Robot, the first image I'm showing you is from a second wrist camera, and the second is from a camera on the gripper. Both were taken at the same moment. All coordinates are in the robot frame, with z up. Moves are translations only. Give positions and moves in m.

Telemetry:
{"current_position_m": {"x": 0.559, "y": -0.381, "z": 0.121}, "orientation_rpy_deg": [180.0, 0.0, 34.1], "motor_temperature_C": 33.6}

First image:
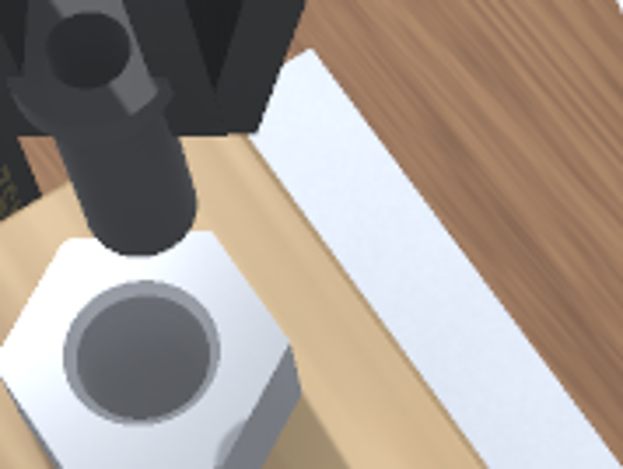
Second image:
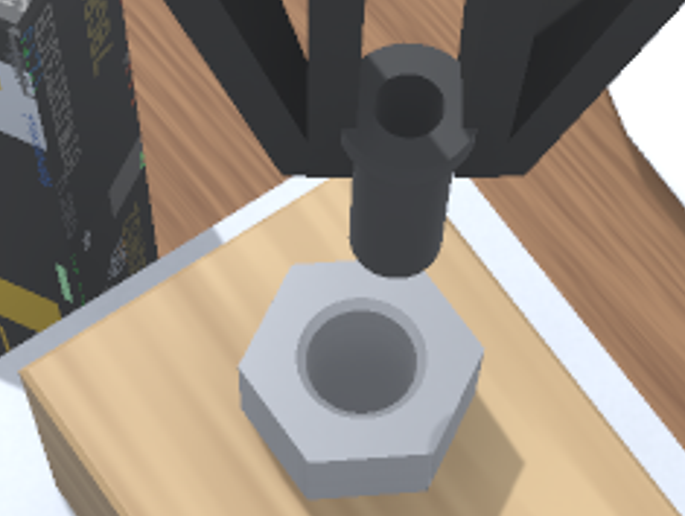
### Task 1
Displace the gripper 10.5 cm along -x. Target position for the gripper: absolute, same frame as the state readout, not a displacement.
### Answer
{"x": 0.454, "y": -0.381, "z": 0.121}
